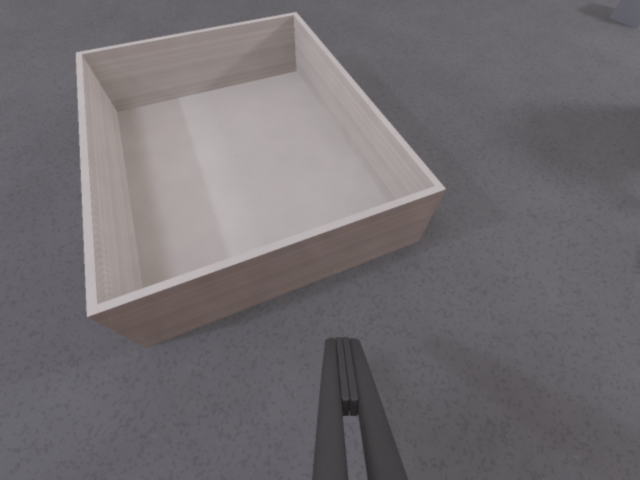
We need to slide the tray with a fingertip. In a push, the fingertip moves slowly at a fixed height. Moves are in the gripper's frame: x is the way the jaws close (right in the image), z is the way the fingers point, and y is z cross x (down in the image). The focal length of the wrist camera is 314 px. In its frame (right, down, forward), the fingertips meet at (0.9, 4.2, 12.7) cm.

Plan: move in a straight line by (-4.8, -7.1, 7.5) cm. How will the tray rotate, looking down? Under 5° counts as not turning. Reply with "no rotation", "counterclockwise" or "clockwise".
no rotation
